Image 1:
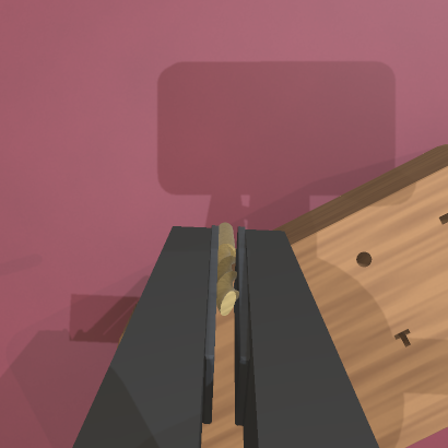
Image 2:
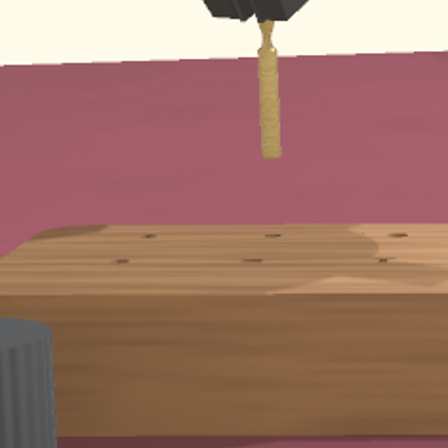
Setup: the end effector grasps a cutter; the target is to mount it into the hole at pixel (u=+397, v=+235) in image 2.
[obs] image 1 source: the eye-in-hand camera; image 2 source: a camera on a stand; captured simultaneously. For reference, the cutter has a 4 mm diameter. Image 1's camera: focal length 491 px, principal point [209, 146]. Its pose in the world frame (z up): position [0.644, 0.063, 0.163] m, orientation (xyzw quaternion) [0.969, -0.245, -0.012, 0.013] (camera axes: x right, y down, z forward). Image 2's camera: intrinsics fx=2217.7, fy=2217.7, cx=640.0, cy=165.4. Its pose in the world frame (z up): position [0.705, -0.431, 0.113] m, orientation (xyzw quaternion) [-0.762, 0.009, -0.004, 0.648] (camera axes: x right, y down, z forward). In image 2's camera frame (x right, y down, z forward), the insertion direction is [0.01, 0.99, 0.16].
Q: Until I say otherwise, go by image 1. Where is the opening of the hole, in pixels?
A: [364, 259]

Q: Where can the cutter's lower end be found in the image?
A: [225, 230]

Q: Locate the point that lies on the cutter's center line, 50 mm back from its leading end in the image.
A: [227, 297]

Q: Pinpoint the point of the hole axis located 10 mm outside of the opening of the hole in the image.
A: [375, 269]

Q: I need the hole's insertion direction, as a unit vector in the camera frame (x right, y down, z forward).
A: [0.02, -0.03, 1.00]

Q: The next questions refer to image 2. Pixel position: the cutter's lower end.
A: [271, 157]

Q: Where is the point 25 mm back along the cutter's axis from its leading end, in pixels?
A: [266, 41]

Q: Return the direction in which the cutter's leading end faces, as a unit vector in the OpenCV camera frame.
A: [0.01, 0.99, 0.16]

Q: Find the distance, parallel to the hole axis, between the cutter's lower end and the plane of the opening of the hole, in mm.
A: 11.8 mm

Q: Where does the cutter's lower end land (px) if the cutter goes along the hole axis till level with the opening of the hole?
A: [273, 211]

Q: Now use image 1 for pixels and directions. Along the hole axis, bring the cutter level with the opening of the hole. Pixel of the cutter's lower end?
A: [224, 221]

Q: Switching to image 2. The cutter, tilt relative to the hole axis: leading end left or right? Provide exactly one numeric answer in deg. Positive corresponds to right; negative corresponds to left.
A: 0

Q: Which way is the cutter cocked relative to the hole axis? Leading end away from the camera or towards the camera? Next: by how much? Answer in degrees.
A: 0°

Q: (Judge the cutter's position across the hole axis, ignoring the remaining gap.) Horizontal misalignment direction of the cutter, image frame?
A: left

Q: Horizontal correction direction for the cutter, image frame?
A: right

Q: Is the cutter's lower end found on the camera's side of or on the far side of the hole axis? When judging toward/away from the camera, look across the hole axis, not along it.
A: Far side

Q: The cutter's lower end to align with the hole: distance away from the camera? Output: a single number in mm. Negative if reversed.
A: -31.0

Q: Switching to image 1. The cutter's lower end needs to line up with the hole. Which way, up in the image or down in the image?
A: Down

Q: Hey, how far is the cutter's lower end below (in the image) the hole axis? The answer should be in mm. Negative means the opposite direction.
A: -10.5

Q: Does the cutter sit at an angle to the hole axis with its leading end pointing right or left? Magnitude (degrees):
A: 0°

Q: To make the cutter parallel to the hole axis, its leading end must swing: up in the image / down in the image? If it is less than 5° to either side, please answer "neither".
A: neither
